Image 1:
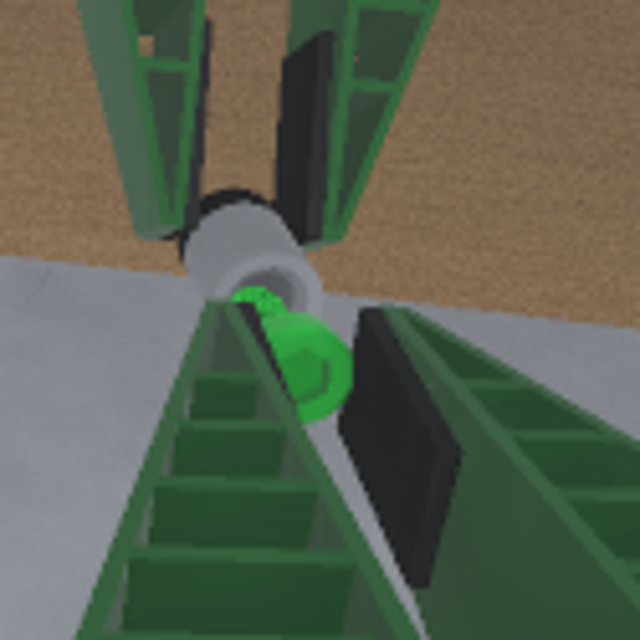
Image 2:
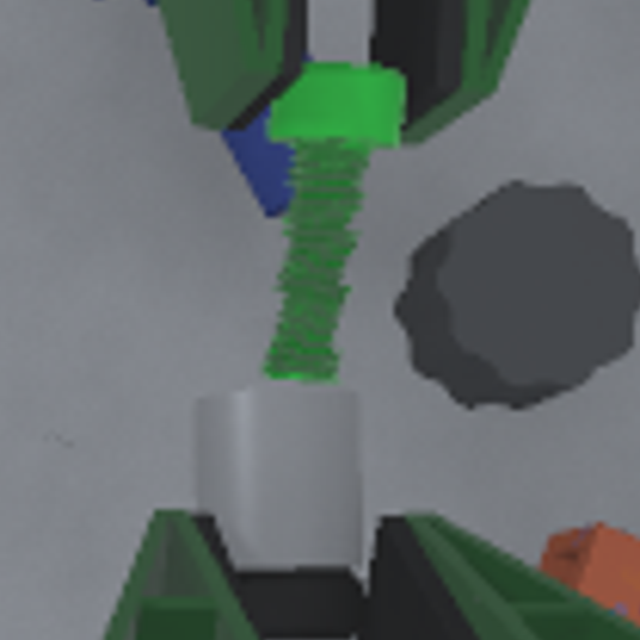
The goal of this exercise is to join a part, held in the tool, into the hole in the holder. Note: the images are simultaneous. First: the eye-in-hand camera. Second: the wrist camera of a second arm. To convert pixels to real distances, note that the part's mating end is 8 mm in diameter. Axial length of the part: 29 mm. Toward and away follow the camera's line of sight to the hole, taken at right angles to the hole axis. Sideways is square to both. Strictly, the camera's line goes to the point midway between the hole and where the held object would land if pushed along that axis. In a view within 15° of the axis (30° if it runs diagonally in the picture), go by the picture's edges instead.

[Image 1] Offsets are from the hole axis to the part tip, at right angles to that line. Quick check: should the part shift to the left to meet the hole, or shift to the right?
It should shift to the right.
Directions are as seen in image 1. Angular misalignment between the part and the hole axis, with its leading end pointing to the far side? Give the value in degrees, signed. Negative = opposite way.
14
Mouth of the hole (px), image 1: (267, 304)
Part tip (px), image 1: (252, 312)
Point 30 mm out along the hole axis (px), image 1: (333, 422)
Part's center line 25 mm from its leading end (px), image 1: (294, 366)
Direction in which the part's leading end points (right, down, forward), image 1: [0.00, -0.27, 0.96]
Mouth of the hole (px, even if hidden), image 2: (275, 399)
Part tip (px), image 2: (300, 379)
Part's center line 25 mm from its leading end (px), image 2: (334, 118)
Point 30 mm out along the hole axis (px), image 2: (268, 98)
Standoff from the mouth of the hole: 2.0 mm
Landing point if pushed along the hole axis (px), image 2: (300, 399)
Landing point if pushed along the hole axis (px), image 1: (248, 305)
